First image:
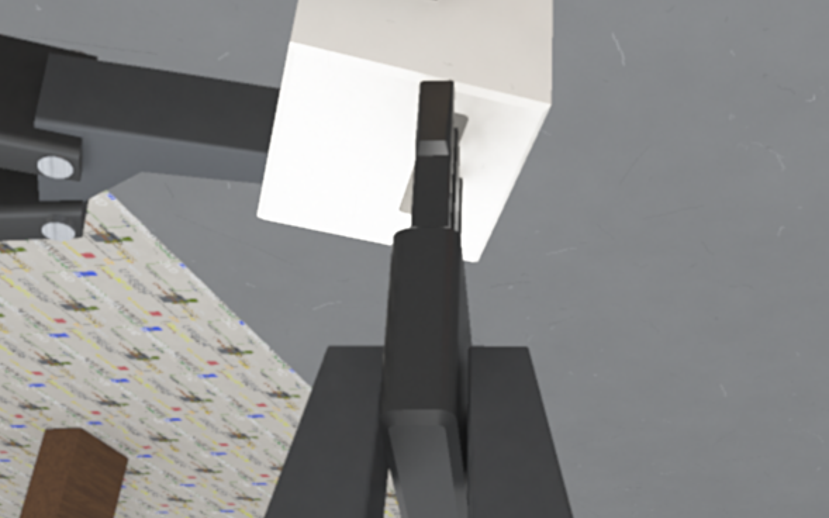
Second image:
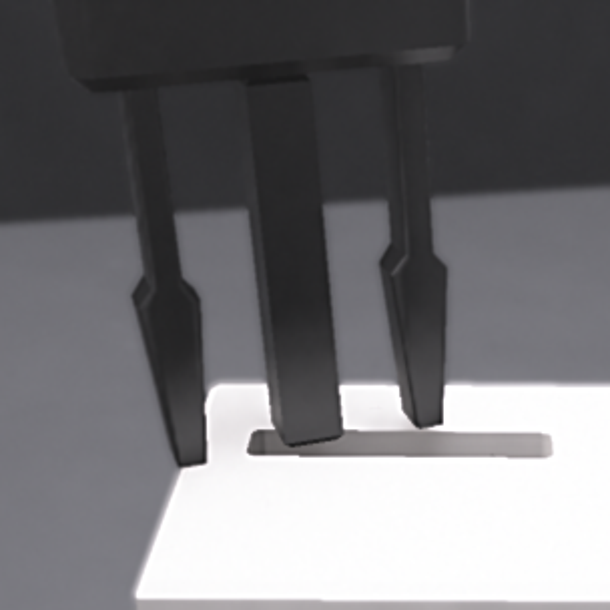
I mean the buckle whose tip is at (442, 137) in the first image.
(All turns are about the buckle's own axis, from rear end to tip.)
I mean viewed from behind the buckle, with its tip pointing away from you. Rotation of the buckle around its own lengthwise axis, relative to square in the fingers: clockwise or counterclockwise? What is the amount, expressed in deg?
Counterclockwise, 4 degrees
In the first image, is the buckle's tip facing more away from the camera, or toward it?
Away
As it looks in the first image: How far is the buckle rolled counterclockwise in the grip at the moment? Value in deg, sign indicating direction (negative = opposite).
4
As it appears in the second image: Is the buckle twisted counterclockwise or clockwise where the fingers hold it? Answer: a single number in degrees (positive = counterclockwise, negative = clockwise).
4
